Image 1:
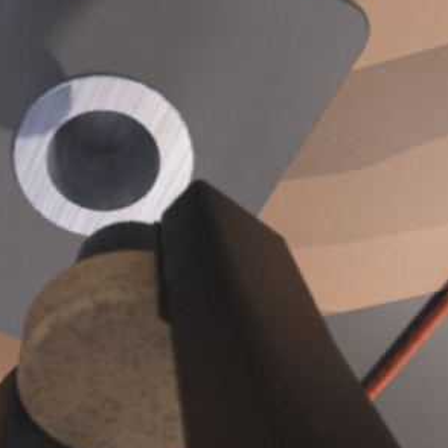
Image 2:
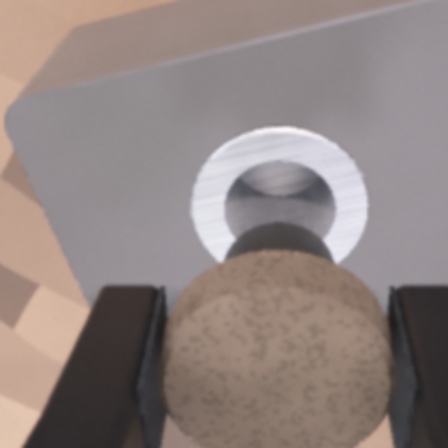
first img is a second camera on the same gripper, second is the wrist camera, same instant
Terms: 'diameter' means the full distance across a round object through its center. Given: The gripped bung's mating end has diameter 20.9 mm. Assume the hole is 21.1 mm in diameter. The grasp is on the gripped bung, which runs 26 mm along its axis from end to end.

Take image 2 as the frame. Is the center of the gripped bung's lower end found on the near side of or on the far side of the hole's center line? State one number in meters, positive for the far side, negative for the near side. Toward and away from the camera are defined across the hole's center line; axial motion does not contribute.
-0.0061
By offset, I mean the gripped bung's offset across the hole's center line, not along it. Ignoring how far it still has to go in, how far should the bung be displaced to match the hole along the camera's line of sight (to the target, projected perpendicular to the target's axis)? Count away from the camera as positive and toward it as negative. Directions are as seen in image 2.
+6.1 mm
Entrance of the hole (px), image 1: (103, 162)
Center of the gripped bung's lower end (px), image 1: (130, 266)
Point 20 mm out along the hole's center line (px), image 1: (99, 220)
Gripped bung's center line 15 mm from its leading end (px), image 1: (132, 330)
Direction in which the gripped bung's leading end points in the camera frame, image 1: [-0.02, -0.51, 0.86]
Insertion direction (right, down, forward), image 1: [0.00, -0.51, 0.86]
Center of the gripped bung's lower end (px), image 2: (279, 270)
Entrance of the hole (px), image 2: (280, 211)
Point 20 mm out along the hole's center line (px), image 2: (280, 273)
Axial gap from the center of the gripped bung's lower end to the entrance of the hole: 0.0278 m
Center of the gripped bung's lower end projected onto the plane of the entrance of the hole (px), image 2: (278, 182)
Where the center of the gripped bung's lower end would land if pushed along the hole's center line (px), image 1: (130, 179)
